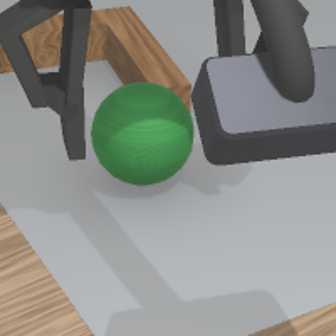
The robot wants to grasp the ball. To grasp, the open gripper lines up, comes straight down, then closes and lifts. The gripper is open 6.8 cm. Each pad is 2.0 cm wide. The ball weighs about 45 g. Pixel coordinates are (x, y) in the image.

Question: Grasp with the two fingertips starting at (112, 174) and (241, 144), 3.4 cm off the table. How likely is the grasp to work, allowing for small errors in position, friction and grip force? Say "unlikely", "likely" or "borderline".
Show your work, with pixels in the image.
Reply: Way in: clear.
Between the pads: nothing. They close 0.6 cm to the side of it.
Answer: unlikely
